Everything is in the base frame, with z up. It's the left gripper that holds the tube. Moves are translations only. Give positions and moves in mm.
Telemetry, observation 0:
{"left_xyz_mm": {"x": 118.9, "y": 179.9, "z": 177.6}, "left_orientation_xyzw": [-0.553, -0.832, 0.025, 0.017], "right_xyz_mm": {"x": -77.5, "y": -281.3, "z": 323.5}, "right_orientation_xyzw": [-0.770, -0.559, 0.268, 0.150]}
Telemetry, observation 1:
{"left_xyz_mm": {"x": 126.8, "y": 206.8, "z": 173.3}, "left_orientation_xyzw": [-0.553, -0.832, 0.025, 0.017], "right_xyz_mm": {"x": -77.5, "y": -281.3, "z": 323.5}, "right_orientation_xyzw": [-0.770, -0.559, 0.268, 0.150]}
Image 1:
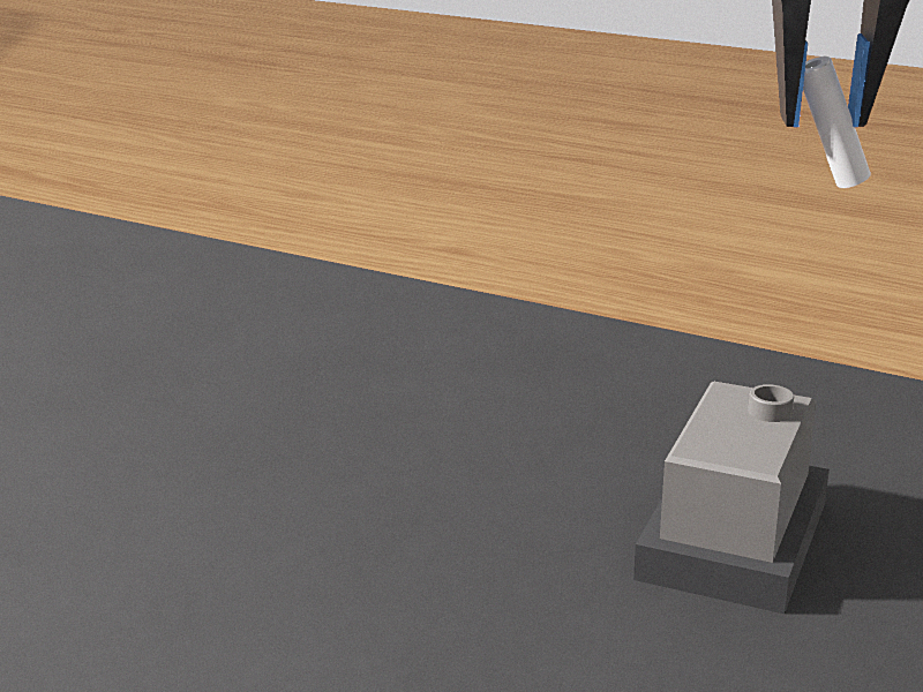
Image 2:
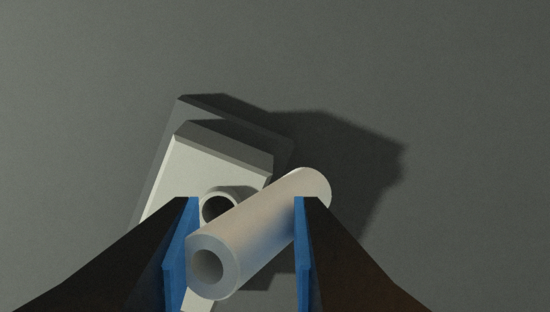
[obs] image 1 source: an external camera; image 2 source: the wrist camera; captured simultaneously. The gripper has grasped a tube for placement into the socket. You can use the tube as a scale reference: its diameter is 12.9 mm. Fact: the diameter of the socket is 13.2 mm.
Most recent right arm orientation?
[-0.770, -0.559, 0.268, 0.150]

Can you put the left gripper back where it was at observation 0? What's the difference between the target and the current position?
{"x": -7.9, "y": -26.9, "z": 4.3}

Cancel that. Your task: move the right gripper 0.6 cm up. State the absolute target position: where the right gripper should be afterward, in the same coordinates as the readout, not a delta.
{"x": -77.5, "y": -281.3, "z": 329.5}
